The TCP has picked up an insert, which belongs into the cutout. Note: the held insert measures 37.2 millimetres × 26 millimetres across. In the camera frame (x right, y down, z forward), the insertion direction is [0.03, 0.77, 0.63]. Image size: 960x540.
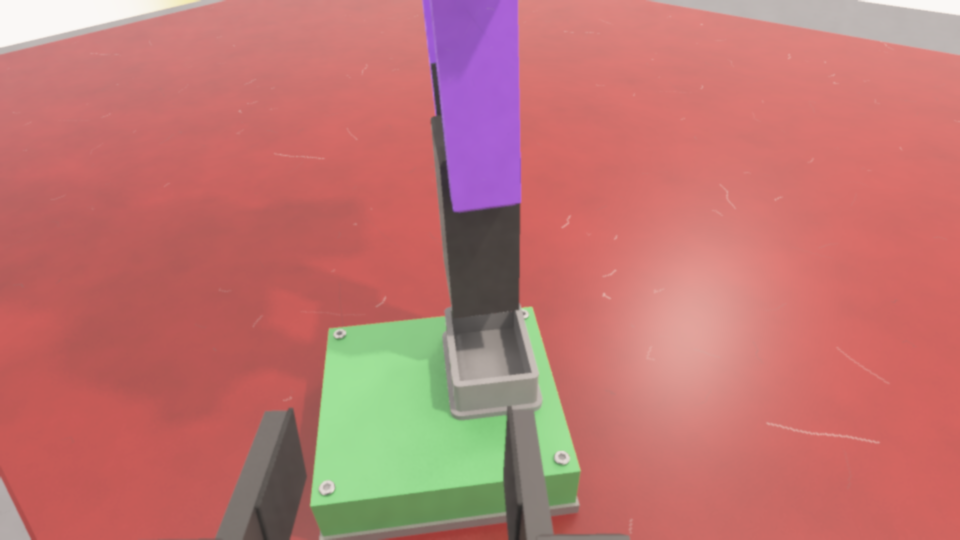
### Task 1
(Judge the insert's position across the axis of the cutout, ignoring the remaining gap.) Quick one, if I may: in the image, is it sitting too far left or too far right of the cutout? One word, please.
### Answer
left

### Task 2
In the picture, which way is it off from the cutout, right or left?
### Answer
left

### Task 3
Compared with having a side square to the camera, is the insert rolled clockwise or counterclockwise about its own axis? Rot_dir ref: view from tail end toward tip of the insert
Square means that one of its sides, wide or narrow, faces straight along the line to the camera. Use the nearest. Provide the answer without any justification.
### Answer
counterclockwise

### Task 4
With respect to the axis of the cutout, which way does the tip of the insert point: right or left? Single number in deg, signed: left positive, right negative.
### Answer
-1

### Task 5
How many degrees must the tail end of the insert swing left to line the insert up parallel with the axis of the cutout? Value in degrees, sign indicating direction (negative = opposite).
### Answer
-1

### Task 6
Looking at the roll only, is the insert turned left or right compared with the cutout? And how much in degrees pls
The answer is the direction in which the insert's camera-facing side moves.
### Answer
right, 1°

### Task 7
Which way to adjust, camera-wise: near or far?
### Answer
Near.

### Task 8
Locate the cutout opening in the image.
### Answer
x=488, y=340

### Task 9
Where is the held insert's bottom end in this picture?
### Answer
x=479, y=286

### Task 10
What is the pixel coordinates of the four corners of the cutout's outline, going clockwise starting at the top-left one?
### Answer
x=450, y=311, x=514, y=304, x=532, y=372, x=459, y=381

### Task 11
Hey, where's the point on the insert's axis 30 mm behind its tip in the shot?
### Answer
x=476, y=226

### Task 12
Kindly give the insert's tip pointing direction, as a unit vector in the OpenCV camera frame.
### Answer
[0.04, 0.78, 0.63]

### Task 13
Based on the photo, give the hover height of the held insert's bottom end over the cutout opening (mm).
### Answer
11.9 mm

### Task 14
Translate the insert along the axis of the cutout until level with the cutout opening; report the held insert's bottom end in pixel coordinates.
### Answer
x=480, y=307
